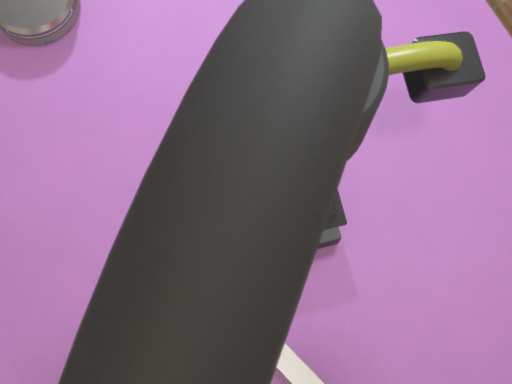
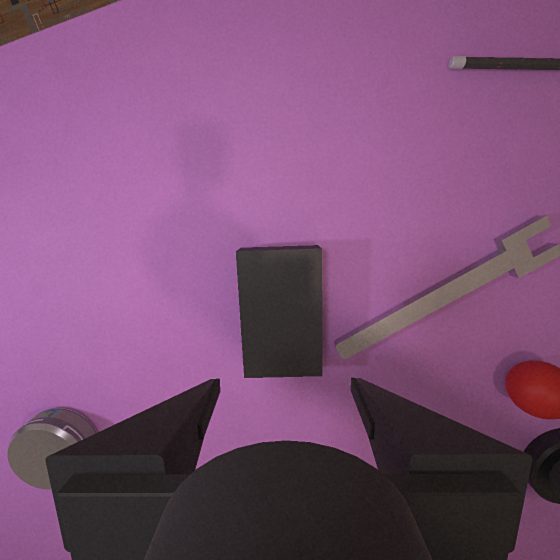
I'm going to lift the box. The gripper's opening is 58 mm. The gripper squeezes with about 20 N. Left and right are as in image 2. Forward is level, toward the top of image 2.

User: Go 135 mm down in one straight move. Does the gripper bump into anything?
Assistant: No
